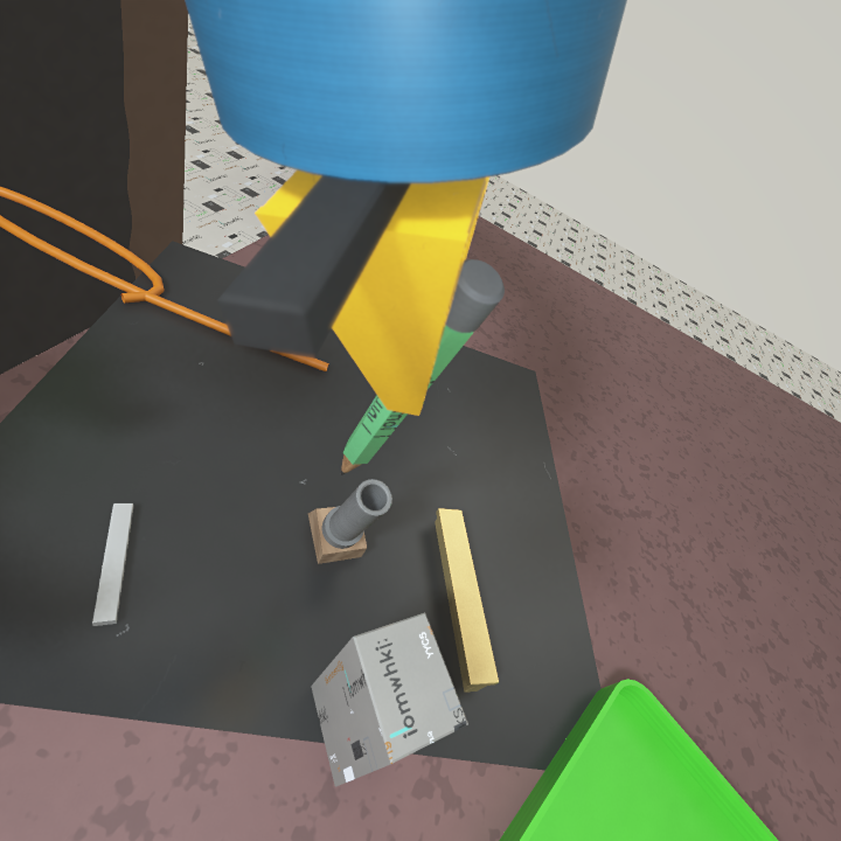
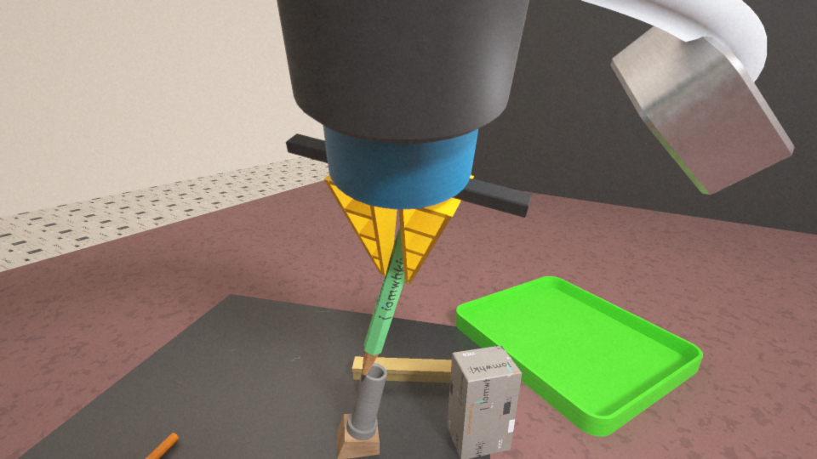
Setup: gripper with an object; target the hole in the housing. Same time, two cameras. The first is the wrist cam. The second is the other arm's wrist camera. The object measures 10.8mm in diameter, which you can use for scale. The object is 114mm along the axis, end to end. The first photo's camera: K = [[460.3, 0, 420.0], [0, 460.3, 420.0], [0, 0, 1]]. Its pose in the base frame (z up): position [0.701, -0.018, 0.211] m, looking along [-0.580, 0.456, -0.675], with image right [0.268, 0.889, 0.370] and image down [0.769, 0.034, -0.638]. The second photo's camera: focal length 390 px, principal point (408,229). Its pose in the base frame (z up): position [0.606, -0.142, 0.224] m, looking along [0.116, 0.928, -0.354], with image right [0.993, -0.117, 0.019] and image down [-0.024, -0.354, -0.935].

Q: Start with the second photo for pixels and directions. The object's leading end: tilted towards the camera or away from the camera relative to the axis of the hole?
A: Away

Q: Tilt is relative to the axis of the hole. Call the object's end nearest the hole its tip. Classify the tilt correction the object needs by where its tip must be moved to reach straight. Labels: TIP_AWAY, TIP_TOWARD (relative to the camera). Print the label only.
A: TIP_TOWARD

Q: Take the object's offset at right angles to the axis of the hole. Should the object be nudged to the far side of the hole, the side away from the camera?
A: Yes

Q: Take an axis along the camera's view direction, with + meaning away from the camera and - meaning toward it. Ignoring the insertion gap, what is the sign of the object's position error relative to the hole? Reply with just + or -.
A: -
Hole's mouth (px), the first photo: (374,496)
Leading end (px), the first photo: (341,473)
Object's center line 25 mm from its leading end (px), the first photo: (358,450)
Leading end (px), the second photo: (362,380)
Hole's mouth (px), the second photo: (375,370)
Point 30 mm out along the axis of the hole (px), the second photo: (384,329)
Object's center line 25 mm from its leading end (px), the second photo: (372,347)
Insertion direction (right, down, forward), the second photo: [-0.22, 0.92, 0.31]
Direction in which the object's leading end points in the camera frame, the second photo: [-0.28, 0.89, 0.36]
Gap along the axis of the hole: 3.7 mm
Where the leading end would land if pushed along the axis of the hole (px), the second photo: (361,385)
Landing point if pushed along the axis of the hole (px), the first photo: (339,477)

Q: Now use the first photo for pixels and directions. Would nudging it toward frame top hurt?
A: Yes
